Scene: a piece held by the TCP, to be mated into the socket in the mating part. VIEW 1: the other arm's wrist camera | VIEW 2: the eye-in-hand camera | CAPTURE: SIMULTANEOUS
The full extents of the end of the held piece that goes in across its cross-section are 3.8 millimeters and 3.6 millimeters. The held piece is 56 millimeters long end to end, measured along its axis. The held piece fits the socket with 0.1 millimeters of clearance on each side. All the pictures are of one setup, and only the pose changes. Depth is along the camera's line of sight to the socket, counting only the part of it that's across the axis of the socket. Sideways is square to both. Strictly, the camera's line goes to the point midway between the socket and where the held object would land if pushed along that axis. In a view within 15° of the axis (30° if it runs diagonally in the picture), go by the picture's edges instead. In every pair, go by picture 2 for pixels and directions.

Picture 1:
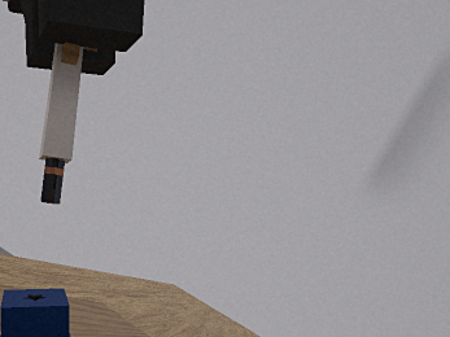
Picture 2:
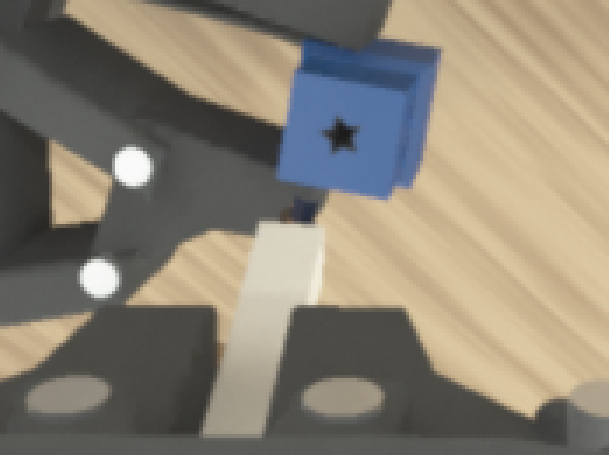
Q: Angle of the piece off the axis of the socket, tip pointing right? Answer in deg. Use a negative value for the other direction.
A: -5.5
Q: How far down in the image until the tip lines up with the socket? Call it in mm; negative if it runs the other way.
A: -2.9
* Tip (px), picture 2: [301, 211]
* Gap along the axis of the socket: 18.9 mm

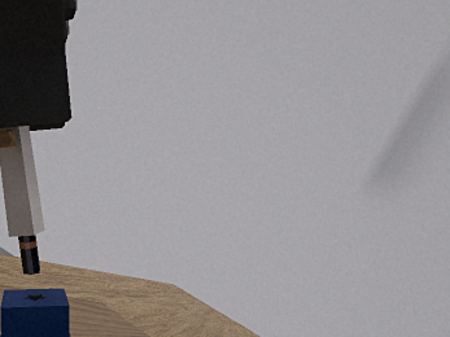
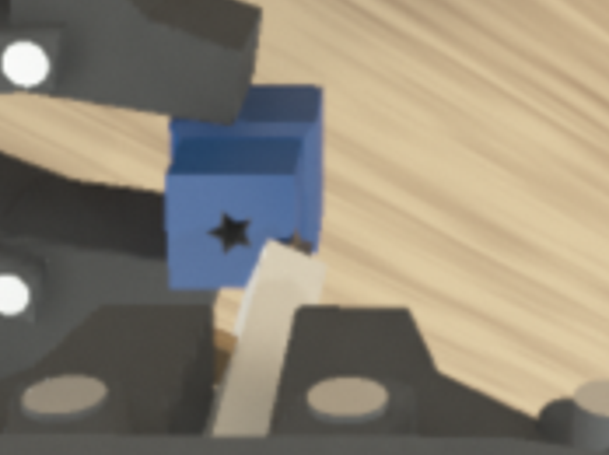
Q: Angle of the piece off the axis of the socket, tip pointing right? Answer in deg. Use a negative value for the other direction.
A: 2.1
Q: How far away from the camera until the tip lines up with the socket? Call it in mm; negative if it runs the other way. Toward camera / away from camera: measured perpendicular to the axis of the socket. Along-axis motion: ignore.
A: 1.8
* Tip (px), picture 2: [294, 246]
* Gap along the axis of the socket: 3.5 mm

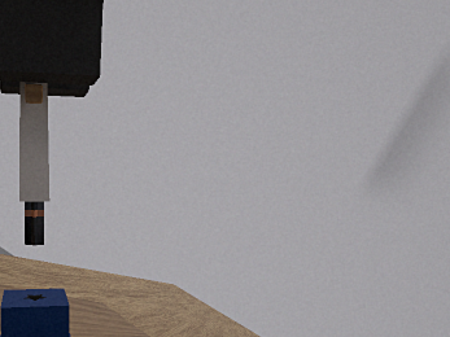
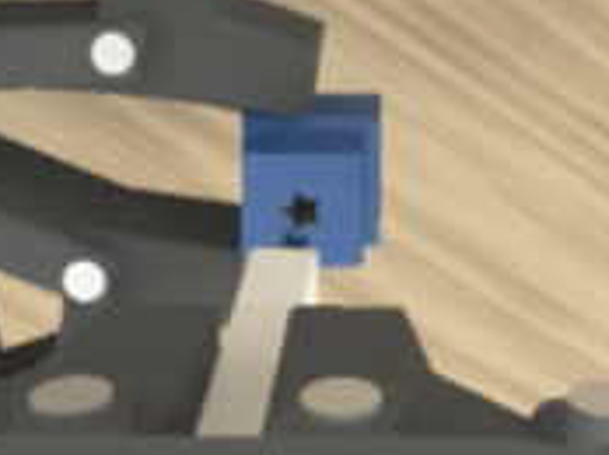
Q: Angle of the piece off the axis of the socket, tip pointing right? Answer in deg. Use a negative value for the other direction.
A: 0.0
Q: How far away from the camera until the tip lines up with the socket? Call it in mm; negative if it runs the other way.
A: 0.0
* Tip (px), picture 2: [293, 246]
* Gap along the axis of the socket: 10.8 mm

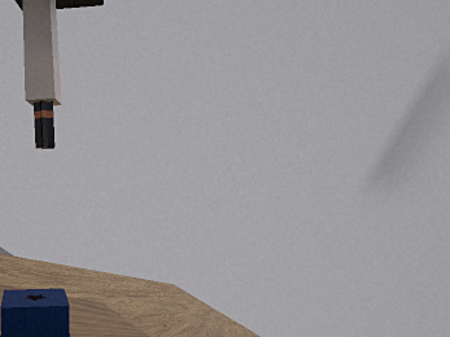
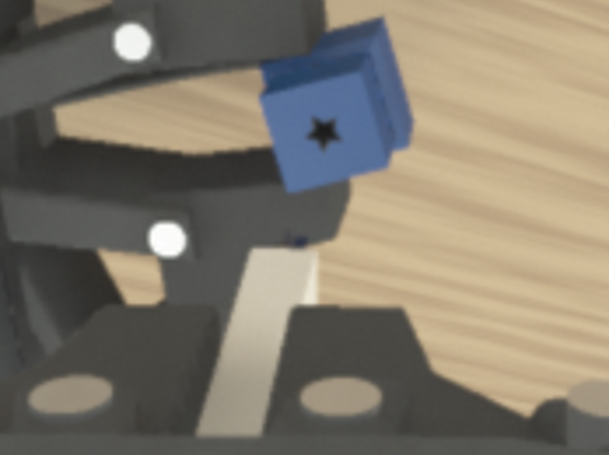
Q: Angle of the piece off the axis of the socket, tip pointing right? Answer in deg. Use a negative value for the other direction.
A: -2.0
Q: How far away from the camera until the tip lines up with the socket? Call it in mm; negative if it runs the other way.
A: -1.8
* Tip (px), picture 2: [293, 246]
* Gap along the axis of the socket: 29.5 mm

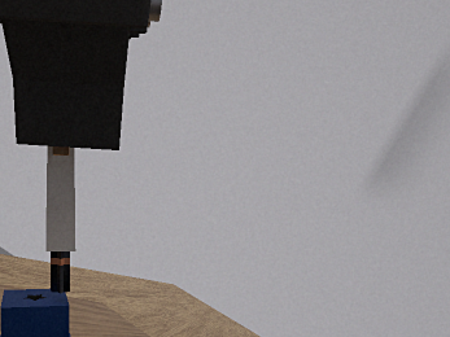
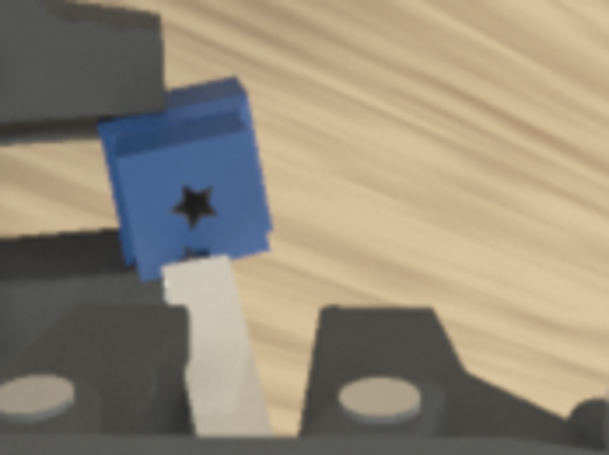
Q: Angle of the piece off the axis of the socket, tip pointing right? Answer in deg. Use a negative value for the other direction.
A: 0.0
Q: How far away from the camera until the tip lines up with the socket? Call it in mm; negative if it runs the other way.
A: -5.0
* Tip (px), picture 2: [192, 261]
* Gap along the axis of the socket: 1.5 mm

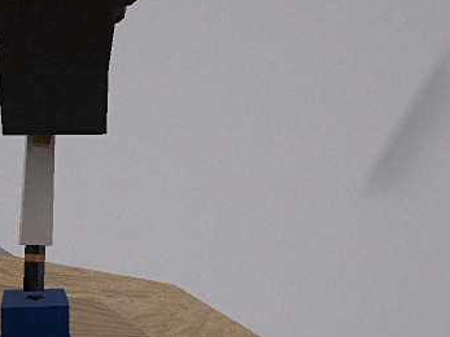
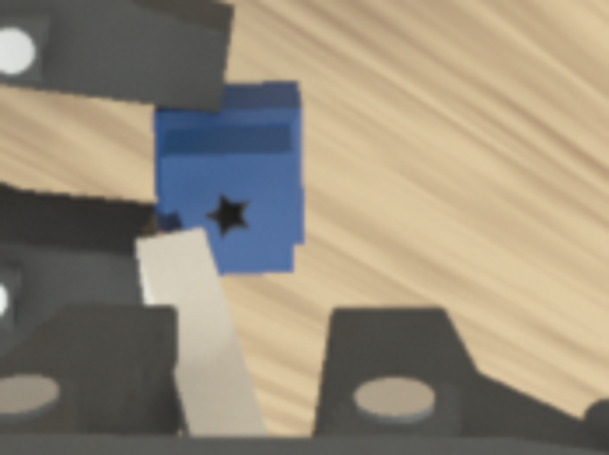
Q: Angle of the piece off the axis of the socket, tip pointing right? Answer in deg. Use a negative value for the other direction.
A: -10.3
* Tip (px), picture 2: [162, 224]
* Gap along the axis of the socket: 2.9 mm
